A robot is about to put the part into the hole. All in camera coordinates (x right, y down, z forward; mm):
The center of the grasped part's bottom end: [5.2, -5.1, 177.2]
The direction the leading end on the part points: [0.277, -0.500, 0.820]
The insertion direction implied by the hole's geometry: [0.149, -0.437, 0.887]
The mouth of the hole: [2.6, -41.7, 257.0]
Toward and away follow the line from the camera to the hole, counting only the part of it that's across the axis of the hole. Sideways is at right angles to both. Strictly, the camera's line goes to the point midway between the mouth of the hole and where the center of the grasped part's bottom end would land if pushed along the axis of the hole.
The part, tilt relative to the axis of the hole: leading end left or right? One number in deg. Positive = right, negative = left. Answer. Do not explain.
5.4
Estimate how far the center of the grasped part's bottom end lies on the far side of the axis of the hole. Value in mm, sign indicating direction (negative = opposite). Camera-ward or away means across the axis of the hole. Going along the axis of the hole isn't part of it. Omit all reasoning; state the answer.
-7.6
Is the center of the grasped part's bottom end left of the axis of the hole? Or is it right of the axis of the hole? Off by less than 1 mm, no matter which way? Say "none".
Right
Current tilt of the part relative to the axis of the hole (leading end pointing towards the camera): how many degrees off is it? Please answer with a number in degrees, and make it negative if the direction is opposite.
7.2
